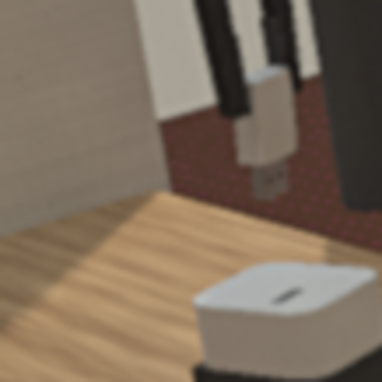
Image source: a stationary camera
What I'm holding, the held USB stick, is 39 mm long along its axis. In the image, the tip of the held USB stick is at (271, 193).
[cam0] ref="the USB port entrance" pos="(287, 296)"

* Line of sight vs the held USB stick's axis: 71°
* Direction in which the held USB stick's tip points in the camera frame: [0.11, 0.95, 0.30]
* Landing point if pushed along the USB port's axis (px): (289, 298)

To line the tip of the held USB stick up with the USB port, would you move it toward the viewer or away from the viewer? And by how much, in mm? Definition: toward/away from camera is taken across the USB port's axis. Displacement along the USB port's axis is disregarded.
Unclear from this view: somewhere between 10.0 mm toward and 6.0 mm away. A closer look or another angle would help.

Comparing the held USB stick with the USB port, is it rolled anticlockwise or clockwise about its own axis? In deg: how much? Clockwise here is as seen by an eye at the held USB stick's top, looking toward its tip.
Can't tell exactly from this view: probably between 10° clockwise and 33° anticlockwise. A closer look or another angle would help.
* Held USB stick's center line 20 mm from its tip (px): (266, 132)
